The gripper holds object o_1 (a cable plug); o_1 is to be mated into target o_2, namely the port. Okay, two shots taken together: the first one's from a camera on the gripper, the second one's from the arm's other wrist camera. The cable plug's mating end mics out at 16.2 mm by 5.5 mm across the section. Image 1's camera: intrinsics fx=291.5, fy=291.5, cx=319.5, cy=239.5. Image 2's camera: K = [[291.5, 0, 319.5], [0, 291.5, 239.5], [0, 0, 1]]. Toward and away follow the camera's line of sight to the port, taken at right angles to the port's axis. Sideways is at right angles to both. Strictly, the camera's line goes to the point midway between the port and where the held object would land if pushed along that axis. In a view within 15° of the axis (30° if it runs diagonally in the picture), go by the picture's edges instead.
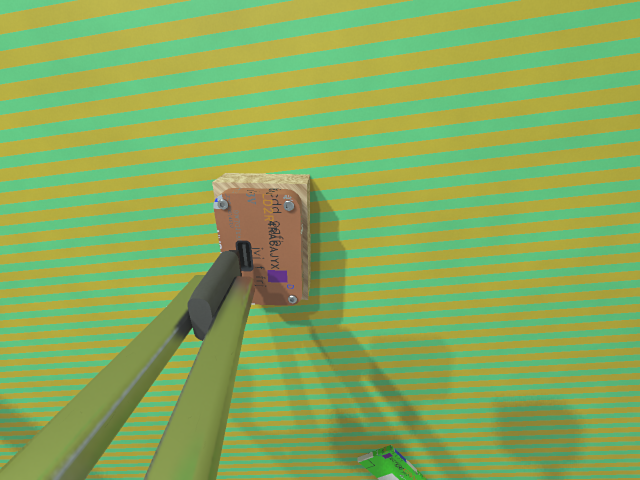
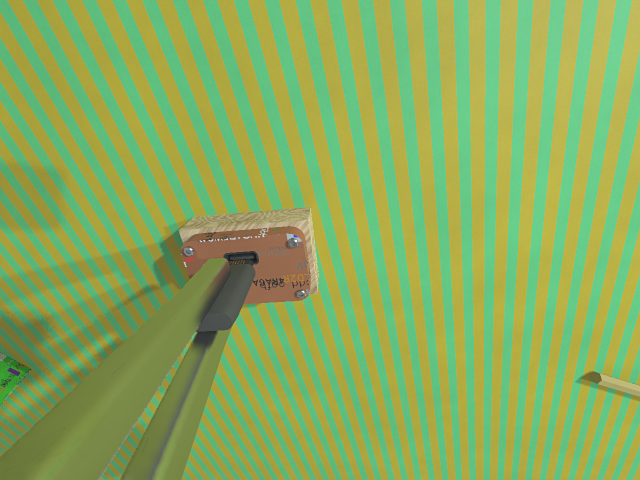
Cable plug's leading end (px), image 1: (235, 263)
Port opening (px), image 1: (244, 256)
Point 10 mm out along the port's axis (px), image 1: (239, 265)
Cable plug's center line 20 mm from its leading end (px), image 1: (222, 286)
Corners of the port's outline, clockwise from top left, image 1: (237, 242), (248, 242), (251, 269), (240, 269)
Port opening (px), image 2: (241, 258)
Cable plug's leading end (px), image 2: (237, 264)
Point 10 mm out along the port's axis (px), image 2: (235, 268)
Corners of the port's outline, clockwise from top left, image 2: (224, 255), (255, 252), (257, 262), (227, 264)
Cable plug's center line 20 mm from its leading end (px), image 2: (224, 287)
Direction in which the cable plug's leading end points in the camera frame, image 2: [0.04, -0.45, 0.89]
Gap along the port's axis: 9.7 mm
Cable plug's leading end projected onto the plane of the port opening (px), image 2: (242, 255)
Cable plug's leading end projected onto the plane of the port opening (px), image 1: (240, 254)

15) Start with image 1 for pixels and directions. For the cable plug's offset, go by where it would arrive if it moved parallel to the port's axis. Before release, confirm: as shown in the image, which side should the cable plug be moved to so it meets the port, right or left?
Right

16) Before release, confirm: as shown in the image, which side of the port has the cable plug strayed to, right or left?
Left
